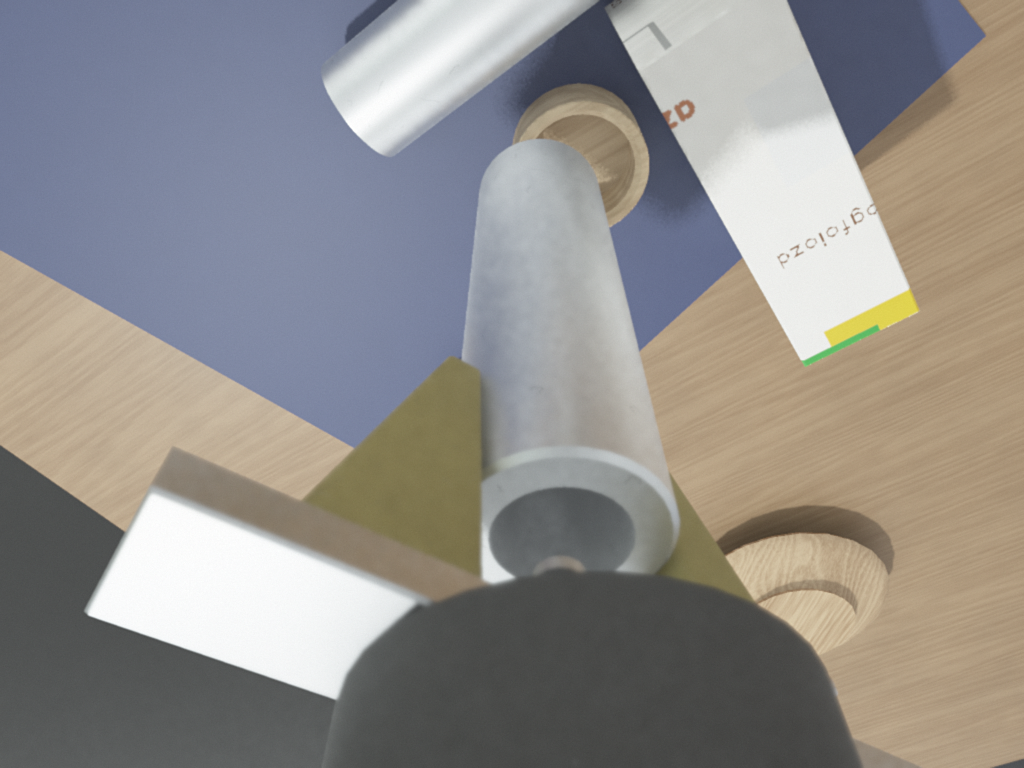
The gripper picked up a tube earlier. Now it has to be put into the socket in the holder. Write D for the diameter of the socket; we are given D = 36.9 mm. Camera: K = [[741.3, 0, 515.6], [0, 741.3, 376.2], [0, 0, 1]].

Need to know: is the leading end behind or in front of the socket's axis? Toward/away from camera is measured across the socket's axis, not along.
in front
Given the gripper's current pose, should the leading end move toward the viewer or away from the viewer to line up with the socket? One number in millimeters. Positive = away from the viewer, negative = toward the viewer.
8.4
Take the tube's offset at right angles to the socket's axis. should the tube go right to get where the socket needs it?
yes
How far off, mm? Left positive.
13.7 mm
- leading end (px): (539, 198)
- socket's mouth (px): (580, 172)
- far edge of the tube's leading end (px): (547, 252)
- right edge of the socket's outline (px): (635, 163)
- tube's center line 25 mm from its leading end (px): (541, 236)
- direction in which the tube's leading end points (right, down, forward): [0.00, -0.58, 0.81]
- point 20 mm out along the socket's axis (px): (585, 195)
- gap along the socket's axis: 38.0 mm
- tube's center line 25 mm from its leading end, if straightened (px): (541, 236)
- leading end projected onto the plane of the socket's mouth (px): (536, 154)
